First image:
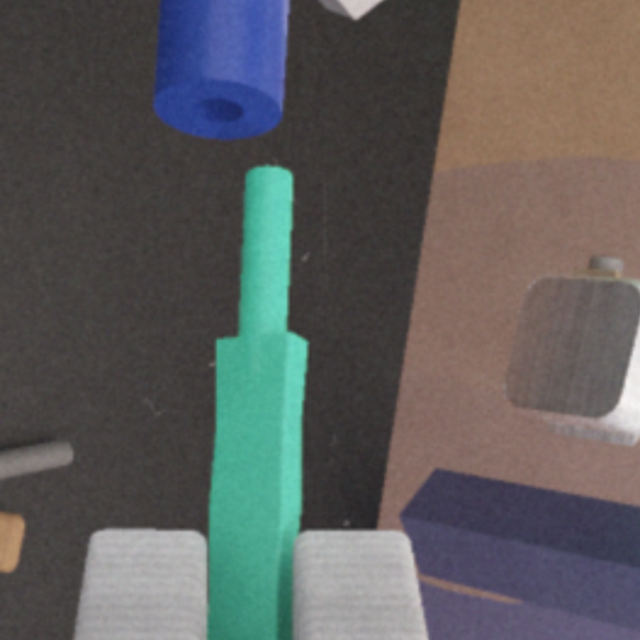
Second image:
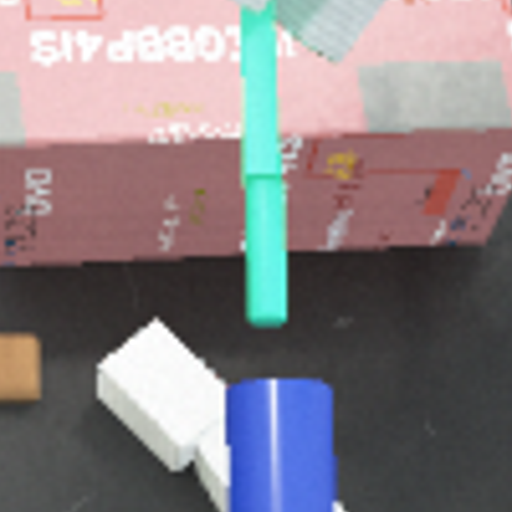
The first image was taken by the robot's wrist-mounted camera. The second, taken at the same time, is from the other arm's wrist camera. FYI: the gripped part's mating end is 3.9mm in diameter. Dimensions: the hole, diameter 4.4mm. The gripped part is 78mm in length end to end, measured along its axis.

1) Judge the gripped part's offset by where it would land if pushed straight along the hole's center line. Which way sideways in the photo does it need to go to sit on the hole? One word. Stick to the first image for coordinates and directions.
left
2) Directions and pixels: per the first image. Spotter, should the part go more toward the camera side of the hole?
No
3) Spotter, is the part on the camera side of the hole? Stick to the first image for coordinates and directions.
Yes
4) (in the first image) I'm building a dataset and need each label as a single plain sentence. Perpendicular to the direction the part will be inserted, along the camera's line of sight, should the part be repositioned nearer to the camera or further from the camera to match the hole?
It should be repositioned further from the camera.
